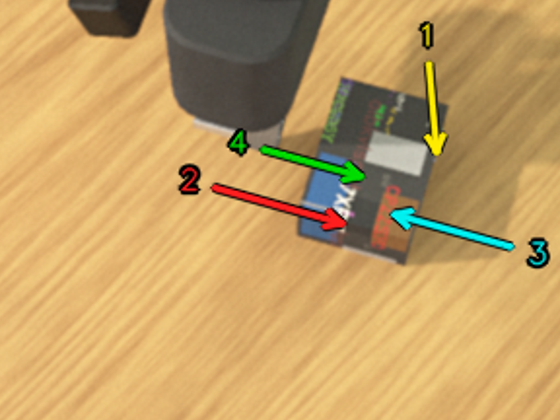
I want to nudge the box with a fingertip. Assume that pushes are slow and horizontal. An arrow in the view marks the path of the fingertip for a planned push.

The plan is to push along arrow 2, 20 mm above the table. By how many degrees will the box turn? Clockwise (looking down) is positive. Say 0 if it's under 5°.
-28
